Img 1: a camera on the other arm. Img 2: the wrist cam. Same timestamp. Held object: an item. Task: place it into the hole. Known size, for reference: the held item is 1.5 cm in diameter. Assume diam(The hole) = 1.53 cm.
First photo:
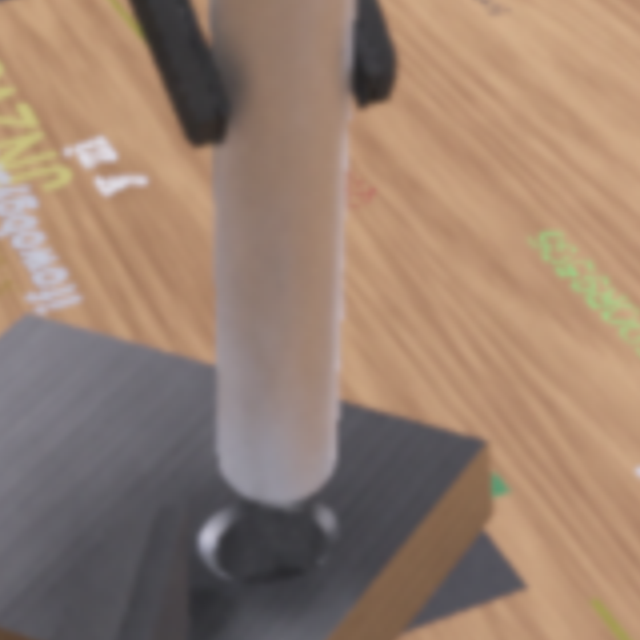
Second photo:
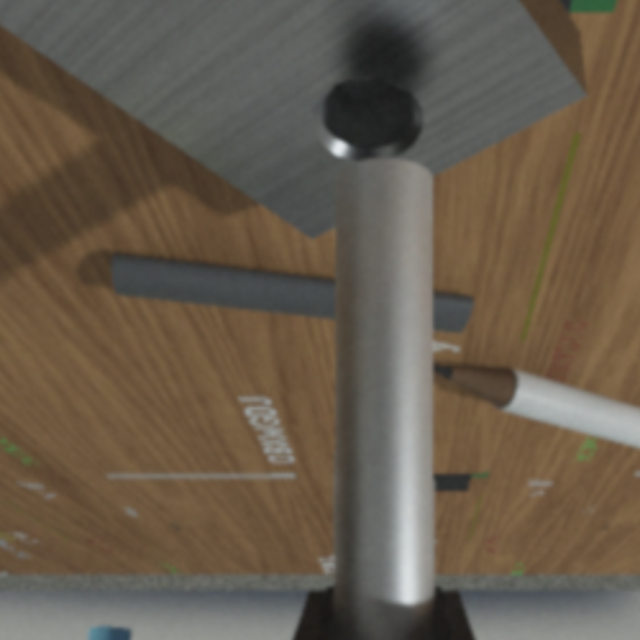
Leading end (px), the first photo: x=277, y=455
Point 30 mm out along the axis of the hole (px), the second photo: x=365, y=281
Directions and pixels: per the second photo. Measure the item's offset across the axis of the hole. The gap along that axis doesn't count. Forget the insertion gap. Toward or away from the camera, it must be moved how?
Away from the camera
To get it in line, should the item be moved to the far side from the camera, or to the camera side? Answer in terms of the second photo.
To the far side from the camera, 0.9 mm.
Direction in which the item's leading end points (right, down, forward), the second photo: [0.00, -1.00, 0.06]
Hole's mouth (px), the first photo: x=269, y=537
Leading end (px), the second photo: x=384, y=179
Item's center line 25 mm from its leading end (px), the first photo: x=278, y=330
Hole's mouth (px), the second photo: x=367, y=122
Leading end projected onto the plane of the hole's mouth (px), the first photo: x=286, y=527
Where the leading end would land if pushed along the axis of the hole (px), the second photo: x=384, y=118
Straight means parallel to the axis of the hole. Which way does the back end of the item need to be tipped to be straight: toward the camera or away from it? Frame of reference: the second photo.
The back end needs to be tipped toward the camera.
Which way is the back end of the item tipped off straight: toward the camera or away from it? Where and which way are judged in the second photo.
The back end is tipped away from the camera.
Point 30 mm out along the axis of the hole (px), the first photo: x=244, y=349
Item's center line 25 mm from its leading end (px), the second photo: x=384, y=338
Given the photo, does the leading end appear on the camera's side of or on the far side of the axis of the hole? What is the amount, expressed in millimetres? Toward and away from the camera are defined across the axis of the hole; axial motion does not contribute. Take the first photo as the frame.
1.5 mm to the far side
